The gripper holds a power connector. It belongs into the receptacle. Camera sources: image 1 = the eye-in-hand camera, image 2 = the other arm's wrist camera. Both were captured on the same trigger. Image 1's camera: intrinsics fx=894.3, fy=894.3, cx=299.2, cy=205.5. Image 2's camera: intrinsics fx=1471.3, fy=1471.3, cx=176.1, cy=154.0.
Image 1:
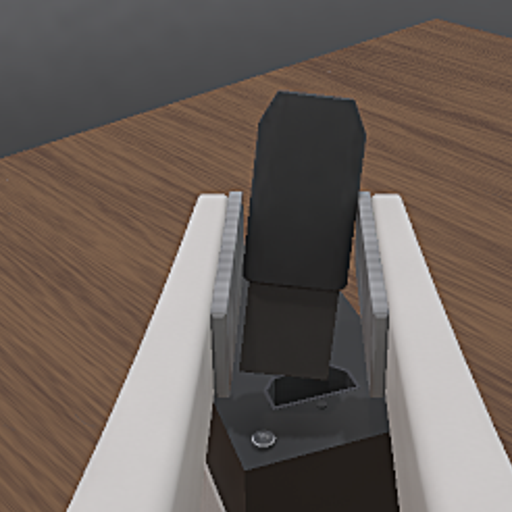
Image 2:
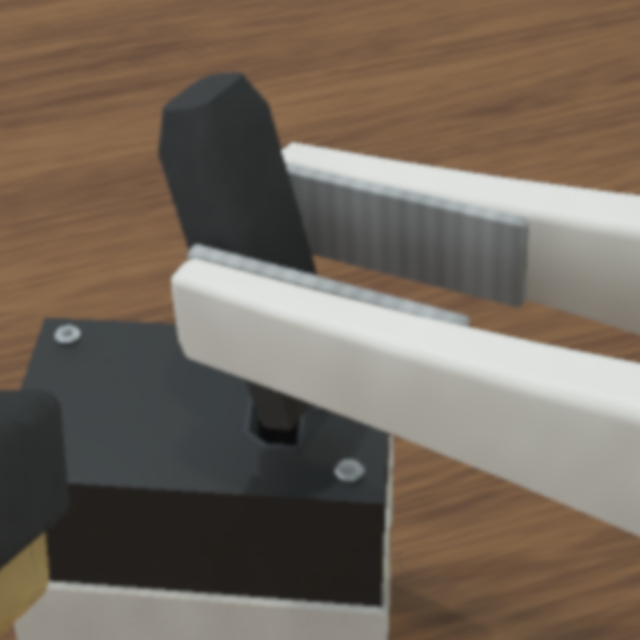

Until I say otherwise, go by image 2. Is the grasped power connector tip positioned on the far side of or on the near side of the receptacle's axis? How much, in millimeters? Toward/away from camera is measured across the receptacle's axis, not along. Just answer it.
Near side, 7 mm

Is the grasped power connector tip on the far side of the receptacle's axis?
No

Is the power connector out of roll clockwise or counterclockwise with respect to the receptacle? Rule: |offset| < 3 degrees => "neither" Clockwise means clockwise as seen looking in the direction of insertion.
Clockwise

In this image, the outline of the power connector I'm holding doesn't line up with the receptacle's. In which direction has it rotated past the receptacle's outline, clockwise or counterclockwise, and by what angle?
Clockwise, 21°.

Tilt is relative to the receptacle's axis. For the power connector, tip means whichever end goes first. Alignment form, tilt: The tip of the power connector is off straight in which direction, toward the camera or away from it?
The tip is off straight by 14° toward the camera.

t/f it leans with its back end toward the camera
false

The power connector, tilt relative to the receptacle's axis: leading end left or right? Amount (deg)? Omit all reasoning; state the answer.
Right, 13 degrees

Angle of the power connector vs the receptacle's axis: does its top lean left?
Yes

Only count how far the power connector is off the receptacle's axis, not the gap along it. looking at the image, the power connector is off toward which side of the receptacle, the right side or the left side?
the right side

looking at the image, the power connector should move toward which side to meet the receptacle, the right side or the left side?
the left side
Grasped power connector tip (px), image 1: (283, 369)
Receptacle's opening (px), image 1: (309, 384)
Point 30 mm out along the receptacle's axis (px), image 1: (312, 257)
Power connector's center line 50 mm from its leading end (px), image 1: (314, 109)
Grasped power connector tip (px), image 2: (295, 399)
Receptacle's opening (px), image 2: (276, 406)
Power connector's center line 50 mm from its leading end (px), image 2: (207, 106)
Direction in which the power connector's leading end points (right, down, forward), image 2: [0.28, 0.91, 0.31]
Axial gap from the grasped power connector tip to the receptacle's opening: 9 mm
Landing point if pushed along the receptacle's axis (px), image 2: (296, 438)
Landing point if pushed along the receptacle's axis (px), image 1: (283, 404)
